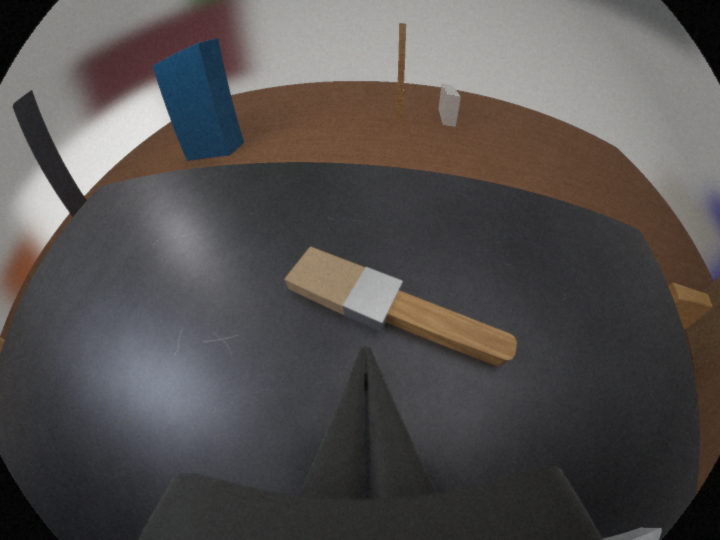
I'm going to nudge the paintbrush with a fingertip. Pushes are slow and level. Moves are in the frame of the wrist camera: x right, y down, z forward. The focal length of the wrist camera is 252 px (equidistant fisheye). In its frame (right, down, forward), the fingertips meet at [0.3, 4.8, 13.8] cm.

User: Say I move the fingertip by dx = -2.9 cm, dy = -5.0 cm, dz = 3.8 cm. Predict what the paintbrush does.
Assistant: It slides, and turns clockwise by about 15° (seen from above).
